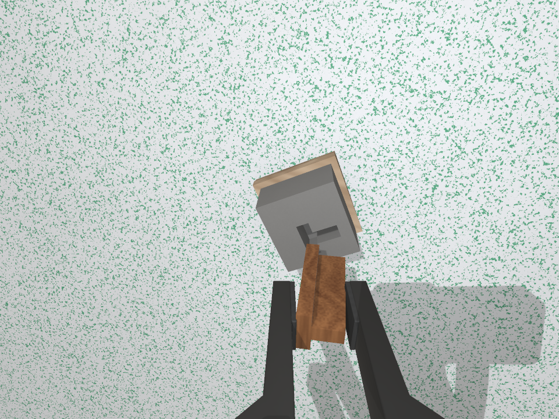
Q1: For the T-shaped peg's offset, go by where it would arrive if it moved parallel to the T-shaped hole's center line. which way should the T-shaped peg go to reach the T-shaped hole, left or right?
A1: left

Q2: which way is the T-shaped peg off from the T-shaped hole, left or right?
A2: right

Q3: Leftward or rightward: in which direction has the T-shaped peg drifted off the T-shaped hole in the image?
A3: Rightward

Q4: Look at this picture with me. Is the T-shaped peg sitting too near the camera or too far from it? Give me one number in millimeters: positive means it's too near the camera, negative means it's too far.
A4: -5.5 mm

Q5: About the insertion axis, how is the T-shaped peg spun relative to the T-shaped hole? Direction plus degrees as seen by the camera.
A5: CW 23°

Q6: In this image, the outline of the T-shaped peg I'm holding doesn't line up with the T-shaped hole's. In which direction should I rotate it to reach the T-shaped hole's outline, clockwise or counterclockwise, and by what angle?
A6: Counterclockwise, 23°.

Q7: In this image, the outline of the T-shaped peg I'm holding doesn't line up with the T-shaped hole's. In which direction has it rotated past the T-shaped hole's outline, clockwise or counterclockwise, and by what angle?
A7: Clockwise, 23°.

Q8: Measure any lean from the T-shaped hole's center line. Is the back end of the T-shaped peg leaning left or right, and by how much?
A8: Left, 5°

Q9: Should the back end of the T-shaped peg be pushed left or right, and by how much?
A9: Right, 5°

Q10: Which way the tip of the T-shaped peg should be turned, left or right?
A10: It should be turned to the left.
